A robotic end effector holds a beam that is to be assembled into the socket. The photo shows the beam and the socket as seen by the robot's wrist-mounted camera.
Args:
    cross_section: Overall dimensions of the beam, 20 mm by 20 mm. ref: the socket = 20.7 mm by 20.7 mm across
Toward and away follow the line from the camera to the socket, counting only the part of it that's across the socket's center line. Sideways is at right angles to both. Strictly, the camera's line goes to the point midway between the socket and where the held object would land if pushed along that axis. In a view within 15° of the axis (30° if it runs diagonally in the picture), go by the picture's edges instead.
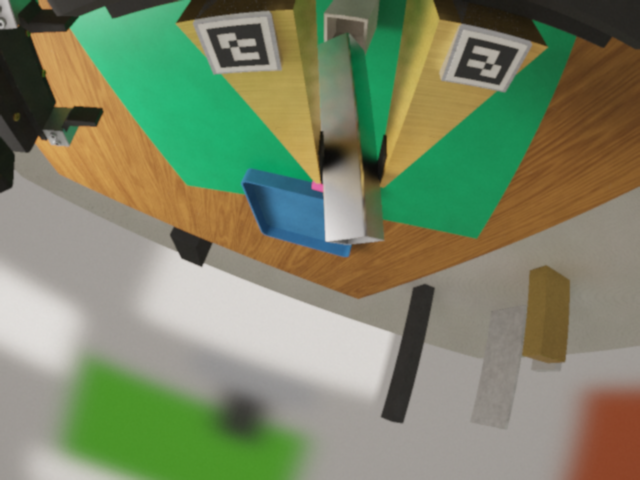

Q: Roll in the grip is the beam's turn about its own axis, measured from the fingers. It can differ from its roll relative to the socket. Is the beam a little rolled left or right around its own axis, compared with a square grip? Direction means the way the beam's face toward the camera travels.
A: Left
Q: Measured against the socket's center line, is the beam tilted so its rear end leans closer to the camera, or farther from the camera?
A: Farther
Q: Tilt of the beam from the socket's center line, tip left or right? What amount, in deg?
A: 23° left
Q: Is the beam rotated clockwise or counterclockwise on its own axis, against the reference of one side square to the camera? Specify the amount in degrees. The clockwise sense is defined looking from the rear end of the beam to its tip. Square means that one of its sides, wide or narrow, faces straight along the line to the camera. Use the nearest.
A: 27° counterclockwise
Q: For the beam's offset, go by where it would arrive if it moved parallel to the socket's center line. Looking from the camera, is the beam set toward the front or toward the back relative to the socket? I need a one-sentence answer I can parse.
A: It is set toward the back.
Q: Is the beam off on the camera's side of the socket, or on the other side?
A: the other side
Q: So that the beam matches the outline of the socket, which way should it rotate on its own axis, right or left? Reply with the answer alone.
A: Right
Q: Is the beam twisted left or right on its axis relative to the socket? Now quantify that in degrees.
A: 30° left
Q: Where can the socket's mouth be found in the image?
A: (345, 34)
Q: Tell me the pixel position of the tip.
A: (341, 48)
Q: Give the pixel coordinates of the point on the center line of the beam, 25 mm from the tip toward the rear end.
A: (344, 83)
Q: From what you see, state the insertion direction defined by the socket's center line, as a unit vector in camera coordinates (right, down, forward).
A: [0.29, -0.88, 0.38]
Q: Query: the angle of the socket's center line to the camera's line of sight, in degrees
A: 32
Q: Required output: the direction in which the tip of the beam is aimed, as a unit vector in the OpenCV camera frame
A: [-0.04, -0.99, 0.13]
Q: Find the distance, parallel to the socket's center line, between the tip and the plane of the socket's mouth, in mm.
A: 7.7 mm
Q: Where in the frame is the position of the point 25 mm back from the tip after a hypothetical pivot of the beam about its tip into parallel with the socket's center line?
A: (328, 73)
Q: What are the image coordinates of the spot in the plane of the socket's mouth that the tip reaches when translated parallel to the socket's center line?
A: (344, 42)
